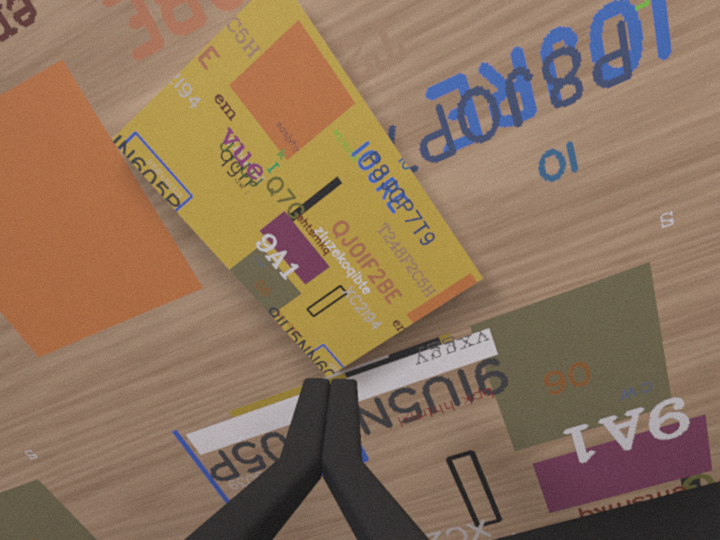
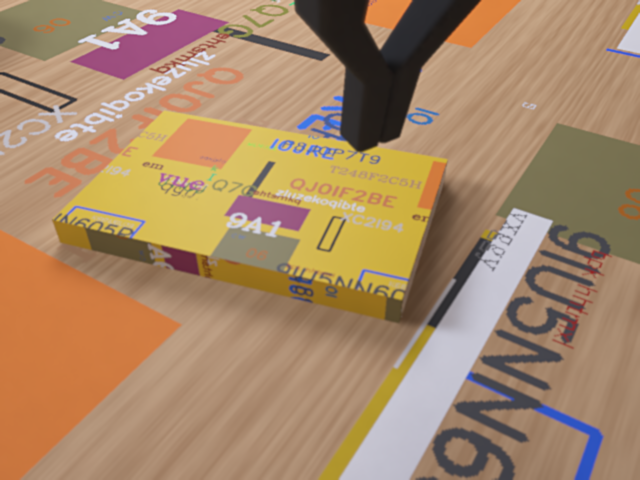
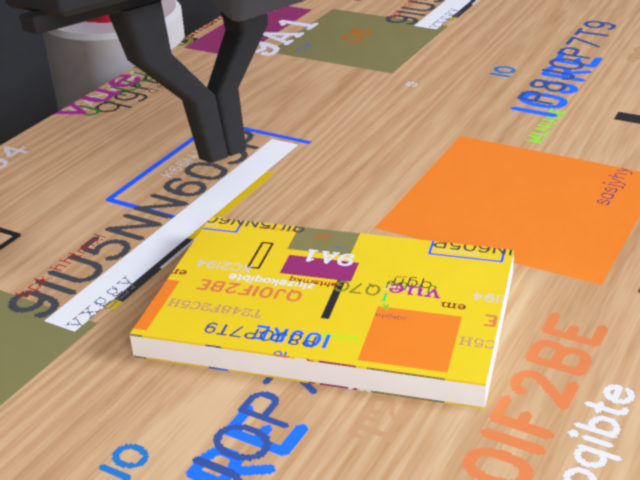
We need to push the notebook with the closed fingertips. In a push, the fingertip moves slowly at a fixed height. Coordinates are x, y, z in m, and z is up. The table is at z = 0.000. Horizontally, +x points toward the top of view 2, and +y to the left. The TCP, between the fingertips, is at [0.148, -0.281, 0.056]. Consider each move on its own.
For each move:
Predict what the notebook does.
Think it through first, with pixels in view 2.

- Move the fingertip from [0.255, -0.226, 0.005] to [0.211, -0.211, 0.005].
Center of mass: [262, 199]
Path: [238, 110] to [194, 161]
Looking along the push, its line passes 0.039 m right of the center of mass.
Pushing on the right turns it counterclockwise.
Answer: It slides, and turns counterclockwise by about 20° (seen from above).

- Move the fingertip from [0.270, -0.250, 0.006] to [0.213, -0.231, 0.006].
Center of mass: [262, 199]
Path: [290, 92] to [242, 155]
Looking along the push, its line passes 0.020 m right of the center of mass.
Pushing on the right turns it counterclockwise.
Answer: It slides, and turns counterclockwise by about 10° (seen from above).

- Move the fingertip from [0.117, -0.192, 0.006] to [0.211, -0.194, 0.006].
Center of mass: [262, 199]
Path: [93, 321] to [155, 159]
Looking along the push, its line passes 0.048 m left of the center of mass.
Pushing on the left turns it clockwise.
Answer: It slides, and turns clockwise by about 40° (seen from above).
